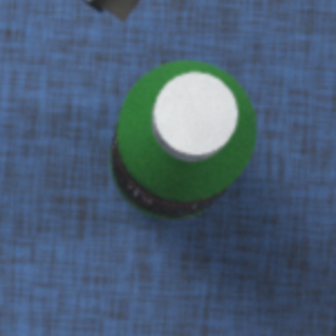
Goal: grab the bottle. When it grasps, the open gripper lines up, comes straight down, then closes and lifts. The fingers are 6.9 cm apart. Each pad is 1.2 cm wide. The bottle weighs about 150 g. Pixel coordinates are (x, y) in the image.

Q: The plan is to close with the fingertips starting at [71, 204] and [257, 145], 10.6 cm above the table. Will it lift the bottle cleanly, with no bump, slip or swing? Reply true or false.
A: false
